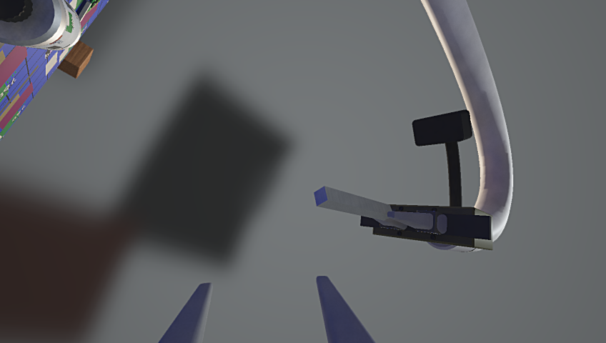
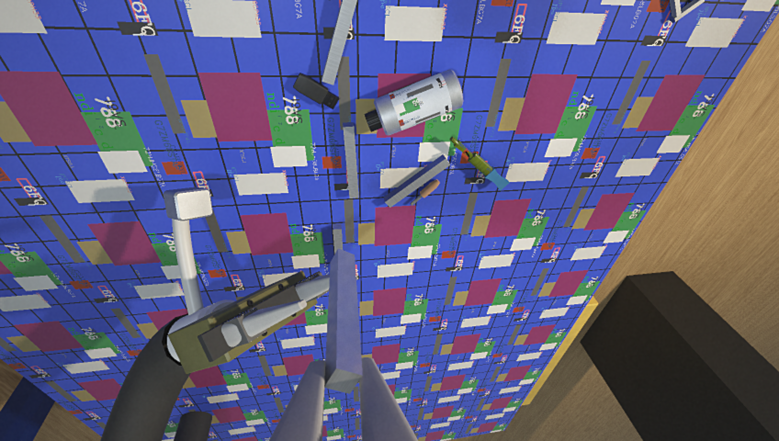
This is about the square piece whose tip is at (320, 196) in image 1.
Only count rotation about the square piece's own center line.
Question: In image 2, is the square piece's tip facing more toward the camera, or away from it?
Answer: away
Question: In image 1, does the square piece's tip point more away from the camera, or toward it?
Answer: toward
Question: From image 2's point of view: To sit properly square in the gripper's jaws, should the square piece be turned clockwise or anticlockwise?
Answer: anticlockwise
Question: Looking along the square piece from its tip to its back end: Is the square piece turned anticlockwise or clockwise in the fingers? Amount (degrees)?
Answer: anticlockwise, 26°
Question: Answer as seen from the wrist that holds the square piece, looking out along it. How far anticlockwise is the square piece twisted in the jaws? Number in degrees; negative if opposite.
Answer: -26
